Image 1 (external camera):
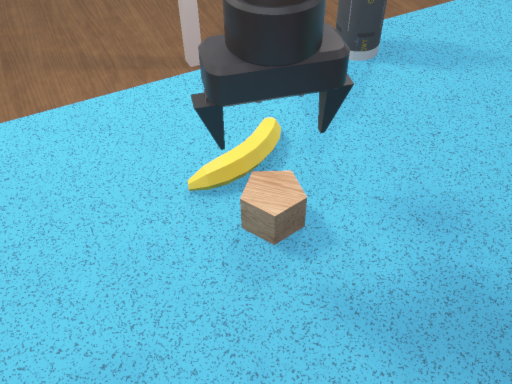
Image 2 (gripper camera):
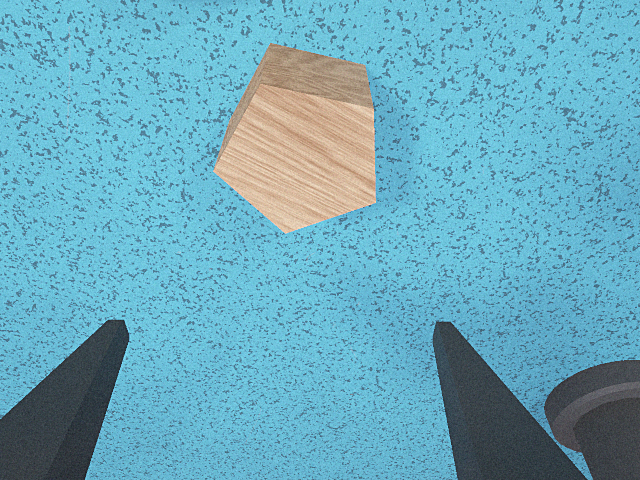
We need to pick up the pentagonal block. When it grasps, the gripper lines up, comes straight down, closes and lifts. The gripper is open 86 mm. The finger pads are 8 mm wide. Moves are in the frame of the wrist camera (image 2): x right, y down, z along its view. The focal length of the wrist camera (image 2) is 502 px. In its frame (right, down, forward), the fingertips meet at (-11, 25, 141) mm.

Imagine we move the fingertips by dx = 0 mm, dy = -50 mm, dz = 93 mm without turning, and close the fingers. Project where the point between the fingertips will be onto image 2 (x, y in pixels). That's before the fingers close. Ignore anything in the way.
(297, 185)

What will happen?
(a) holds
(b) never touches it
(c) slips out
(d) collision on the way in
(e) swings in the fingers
c
